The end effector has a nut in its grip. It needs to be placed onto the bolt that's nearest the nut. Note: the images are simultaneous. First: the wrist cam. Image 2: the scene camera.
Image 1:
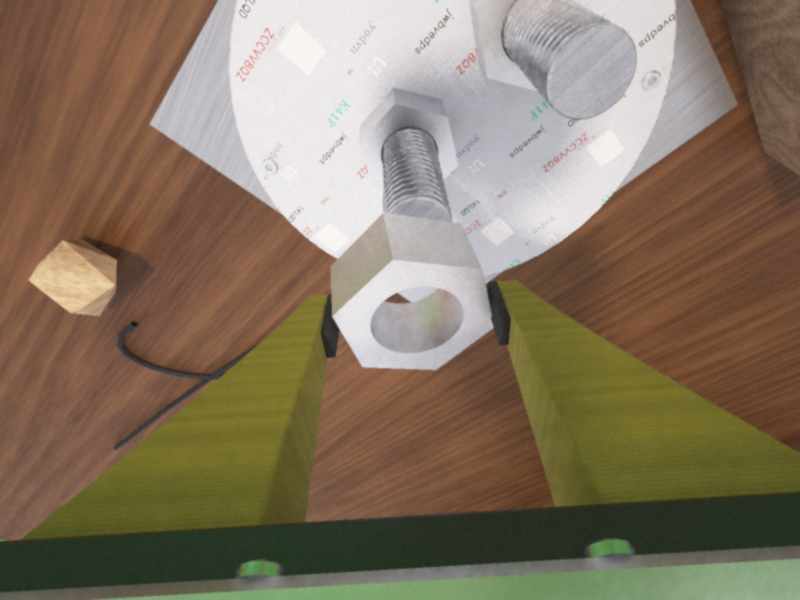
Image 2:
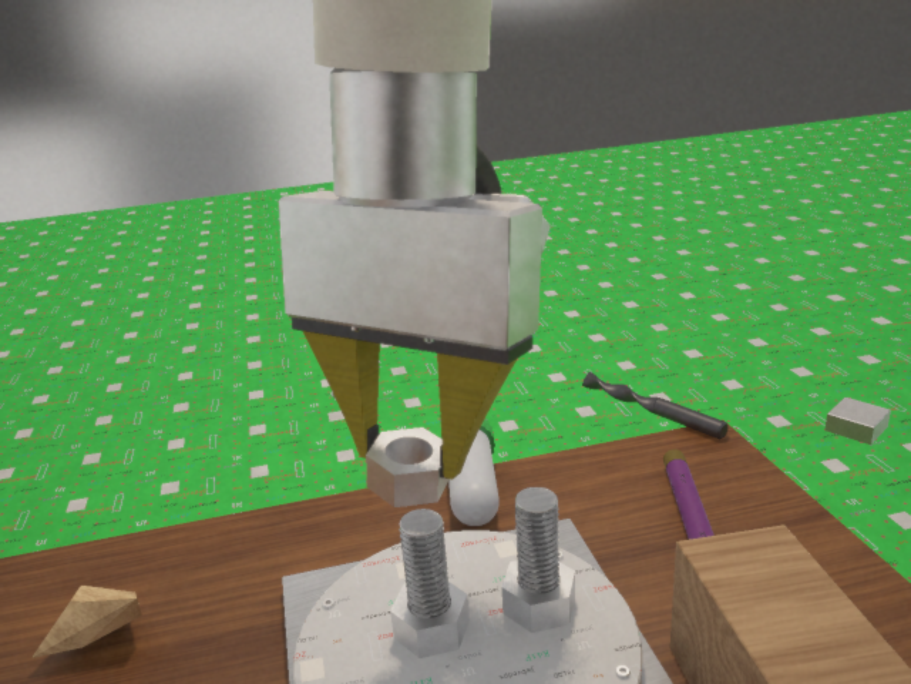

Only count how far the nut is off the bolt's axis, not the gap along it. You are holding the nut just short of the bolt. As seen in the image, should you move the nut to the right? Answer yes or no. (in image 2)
Yes
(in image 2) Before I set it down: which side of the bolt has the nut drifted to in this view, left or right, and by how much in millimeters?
Left, 3 millimeters
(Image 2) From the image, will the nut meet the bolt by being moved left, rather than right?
No
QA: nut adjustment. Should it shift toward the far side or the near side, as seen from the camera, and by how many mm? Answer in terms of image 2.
Near side, 3 mm
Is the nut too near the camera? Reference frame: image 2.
No
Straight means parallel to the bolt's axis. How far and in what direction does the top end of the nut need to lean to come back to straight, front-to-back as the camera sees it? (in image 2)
4° away from the camera
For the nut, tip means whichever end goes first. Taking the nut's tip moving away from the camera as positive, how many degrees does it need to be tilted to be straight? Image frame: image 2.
-4°
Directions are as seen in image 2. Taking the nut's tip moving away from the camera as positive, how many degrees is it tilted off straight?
4°
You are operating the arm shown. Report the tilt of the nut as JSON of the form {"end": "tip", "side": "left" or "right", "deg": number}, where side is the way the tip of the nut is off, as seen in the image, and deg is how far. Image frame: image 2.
{"end": "tip", "side": "left", "deg": 5}
